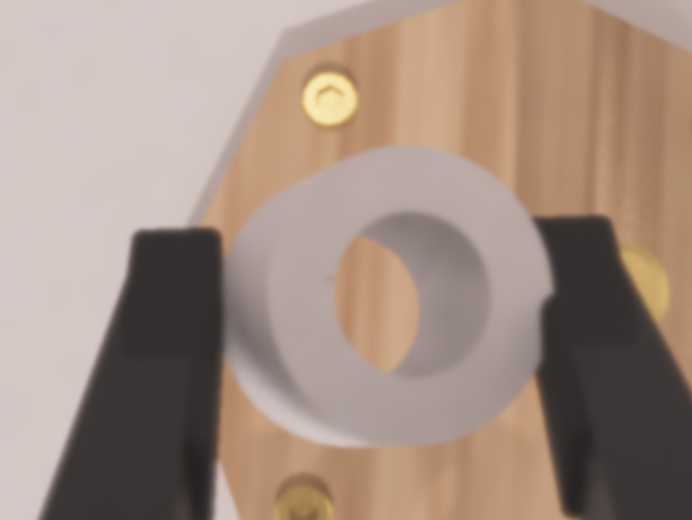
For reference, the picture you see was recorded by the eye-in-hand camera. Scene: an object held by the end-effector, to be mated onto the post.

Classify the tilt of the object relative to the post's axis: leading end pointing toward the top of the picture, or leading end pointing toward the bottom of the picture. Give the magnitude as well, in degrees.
0°
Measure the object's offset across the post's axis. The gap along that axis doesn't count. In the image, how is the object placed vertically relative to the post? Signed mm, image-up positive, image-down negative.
-2.4 mm
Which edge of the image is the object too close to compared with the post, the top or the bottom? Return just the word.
bottom
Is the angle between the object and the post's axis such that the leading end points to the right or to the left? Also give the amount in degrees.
Left, 17°
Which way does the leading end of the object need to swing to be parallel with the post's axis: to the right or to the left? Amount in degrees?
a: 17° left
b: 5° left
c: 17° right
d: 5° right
c
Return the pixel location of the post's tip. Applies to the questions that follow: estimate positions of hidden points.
(619, 291)
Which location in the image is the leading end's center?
(348, 309)
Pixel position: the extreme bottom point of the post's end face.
(619, 330)
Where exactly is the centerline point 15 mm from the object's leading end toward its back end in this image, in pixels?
(403, 296)
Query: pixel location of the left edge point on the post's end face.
(579, 290)
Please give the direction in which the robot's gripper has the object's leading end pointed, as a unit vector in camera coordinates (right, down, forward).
[-0.30, 0.08, 0.95]
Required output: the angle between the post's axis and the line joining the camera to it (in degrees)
10°
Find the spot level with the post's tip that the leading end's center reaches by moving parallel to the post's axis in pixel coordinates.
(347, 317)
